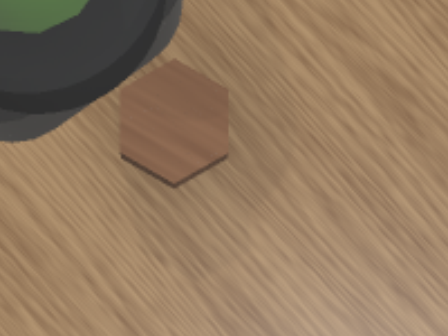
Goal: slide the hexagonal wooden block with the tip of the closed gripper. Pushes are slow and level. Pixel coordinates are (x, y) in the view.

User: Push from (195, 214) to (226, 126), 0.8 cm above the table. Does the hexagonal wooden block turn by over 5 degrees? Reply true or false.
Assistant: true
